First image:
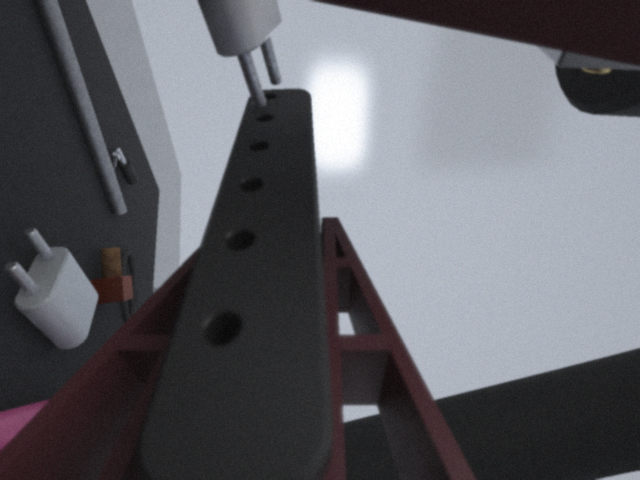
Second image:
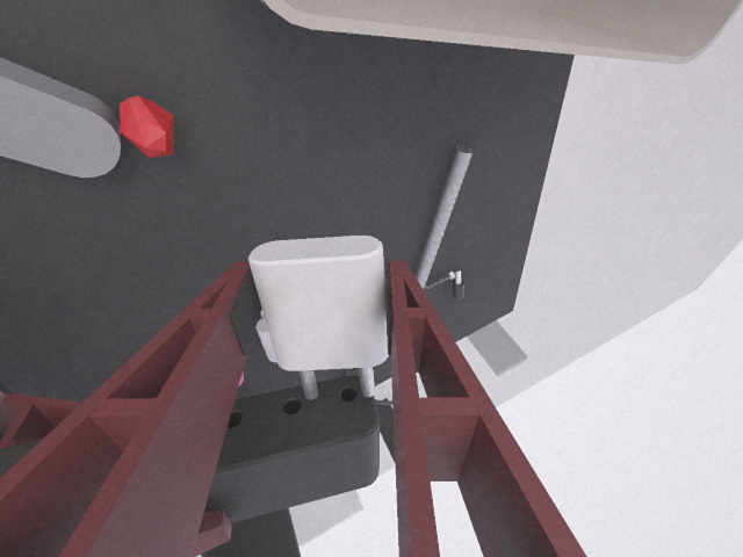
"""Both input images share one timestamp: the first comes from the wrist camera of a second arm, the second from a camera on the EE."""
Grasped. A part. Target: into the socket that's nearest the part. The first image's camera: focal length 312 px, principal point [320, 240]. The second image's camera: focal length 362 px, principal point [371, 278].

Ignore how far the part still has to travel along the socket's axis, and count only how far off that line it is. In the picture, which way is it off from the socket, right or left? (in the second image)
right
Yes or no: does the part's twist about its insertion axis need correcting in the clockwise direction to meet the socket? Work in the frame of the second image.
No
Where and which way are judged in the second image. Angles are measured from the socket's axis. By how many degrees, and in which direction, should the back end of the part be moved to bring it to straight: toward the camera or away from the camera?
9.3°, toward the camera
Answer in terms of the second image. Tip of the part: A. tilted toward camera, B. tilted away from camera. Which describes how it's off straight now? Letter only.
A
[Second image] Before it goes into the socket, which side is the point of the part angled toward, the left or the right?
It's angled toward the right.
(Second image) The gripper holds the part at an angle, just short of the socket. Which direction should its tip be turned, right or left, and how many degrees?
Left, 1.9 degrees
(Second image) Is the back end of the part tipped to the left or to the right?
left
